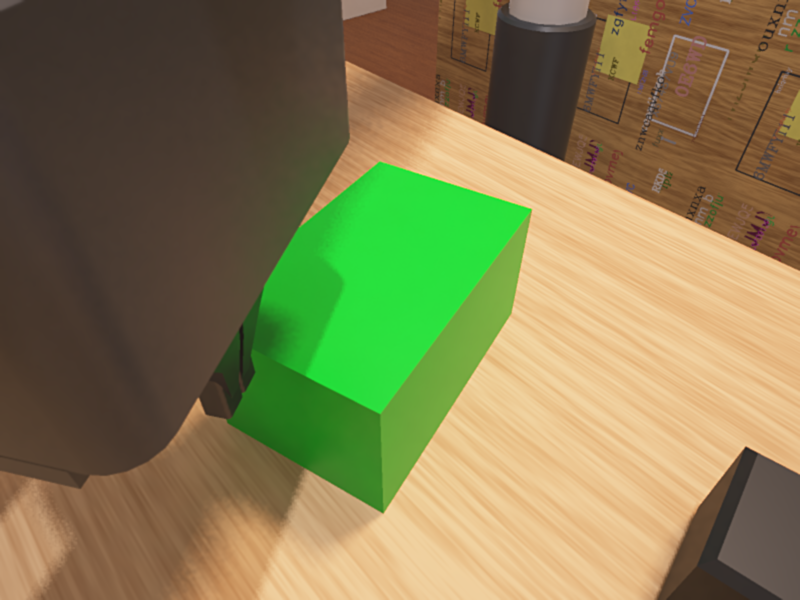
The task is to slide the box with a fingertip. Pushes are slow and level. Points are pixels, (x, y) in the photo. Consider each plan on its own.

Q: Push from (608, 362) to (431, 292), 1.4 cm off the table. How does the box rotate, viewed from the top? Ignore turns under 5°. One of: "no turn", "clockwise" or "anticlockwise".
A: anticlockwise

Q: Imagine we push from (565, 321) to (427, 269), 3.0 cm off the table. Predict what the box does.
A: It slides, and turns counterclockwise by about 30° (seen from above).
